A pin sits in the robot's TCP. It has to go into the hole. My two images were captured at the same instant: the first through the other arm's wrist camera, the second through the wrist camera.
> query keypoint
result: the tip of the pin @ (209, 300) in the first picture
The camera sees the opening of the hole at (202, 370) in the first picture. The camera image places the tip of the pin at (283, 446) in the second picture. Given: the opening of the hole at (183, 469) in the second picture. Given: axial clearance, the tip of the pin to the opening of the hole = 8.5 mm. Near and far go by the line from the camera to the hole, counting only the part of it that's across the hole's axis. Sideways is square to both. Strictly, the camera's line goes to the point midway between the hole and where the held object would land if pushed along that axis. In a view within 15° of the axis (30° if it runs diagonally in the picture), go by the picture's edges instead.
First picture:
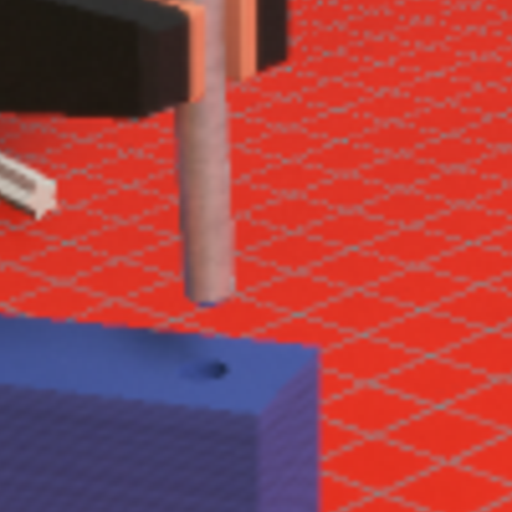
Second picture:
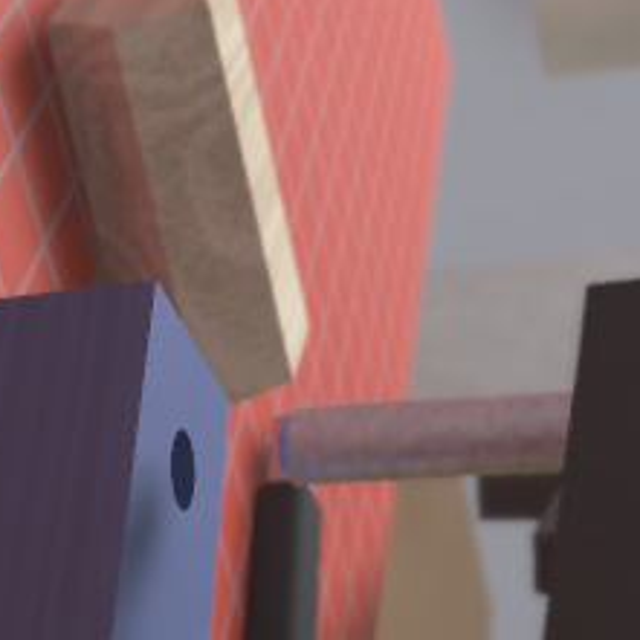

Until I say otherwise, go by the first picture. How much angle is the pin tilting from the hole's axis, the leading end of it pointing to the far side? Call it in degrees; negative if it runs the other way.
+3
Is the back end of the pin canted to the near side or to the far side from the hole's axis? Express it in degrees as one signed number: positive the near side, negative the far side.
+3
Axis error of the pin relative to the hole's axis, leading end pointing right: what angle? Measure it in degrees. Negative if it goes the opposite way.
+2
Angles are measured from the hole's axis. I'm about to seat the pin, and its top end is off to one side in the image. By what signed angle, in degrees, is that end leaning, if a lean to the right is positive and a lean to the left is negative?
-2°
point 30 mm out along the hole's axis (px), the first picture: (200, 124)
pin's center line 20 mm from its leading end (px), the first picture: (201, 137)
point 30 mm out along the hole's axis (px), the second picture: (554, 431)
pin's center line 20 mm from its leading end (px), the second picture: (535, 431)
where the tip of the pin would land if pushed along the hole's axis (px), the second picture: (179, 457)
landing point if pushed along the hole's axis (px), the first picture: (210, 367)
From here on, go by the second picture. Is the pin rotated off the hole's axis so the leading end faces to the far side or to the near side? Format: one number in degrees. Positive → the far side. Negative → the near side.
-2
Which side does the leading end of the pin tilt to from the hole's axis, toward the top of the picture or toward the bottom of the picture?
up
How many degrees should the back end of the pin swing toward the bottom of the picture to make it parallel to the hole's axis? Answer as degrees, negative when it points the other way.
-2
